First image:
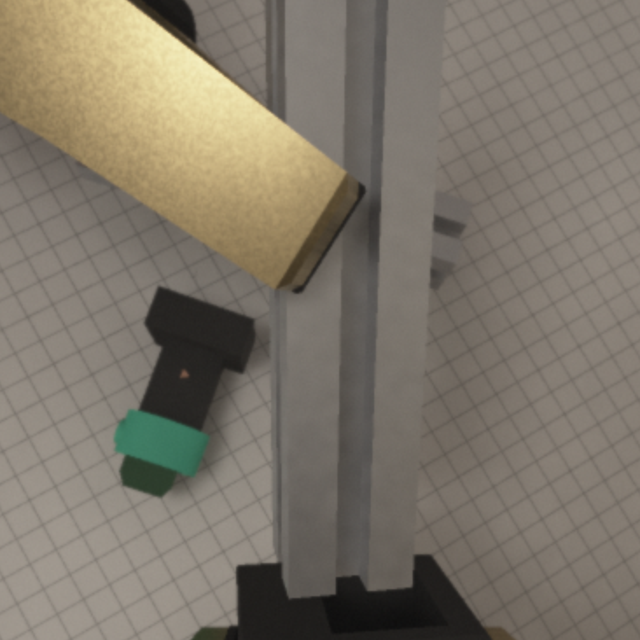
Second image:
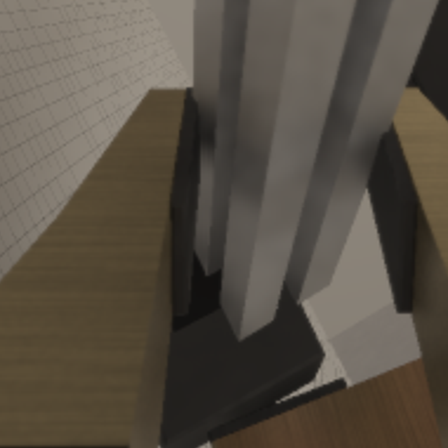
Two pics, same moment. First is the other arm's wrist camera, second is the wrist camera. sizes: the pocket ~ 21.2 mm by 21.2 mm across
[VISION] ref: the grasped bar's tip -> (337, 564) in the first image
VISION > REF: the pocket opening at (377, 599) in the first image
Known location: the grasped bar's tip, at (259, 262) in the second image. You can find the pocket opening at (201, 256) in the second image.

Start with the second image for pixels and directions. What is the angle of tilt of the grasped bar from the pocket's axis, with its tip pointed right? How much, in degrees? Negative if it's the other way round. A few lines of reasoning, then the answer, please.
Tip at (259, 262)
50 mm back along its center line: (280, 150)
If it were straight, that would be at (280, 150)
The difference has a component of 0.0 px left
At about 6.55 px/mm, that's 0.0 / 6.55 = 0.0 mm
Its rear end leans asin(0.0 / 50) = 0° that way
=> 0

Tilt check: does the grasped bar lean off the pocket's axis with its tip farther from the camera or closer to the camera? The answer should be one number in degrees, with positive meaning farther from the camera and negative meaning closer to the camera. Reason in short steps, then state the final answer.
If it were straight, the grasped bar would be seen about 18° from end-on
It's seen about 18° from end-on
Its rear end leans 18 - 18 = 0°
=> 0

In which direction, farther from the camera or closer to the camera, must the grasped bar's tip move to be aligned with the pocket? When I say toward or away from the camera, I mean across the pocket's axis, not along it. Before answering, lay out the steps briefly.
The second image: tip at (259, 262), pocket at (201, 256)
The first image: tip at (337, 564), pocket at (377, 599)
Let g be the gap along the axis, d the offset away from the second image's camera, and s the offset to the right in the second image
s ≈ 11.7 mm
In the second image it looks -0.9 mm out along the axis: 0.31 g + 0.95 d - 0.09 s = -0.9
In the first image it looks 5.5 mm out along the axis: 0.87 g - 0.15 d - 0.47 s = 5.5
Solving: g = 12.0 mm, d = -3.8 mm
=> farther

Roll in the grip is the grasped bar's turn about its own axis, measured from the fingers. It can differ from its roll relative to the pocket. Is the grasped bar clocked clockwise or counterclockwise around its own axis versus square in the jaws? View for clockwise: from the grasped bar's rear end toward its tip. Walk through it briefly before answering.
Across its tip, its midline runs from (213, 289) to (302, 237)
Square in the fingers, that would run from (207, 262) to (310, 263)
So it's rolled about 29° counterclockwise
=> counterclockwise
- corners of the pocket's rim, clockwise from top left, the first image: (315, 576), (414, 571), (449, 625), (331, 634)
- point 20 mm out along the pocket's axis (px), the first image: (381, 502)
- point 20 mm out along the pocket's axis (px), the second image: (203, 219)
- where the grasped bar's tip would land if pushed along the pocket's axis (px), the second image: (255, 282)
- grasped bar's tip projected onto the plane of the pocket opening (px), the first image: (336, 625)

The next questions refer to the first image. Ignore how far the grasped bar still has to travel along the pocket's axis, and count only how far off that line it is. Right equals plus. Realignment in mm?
7.4 mm
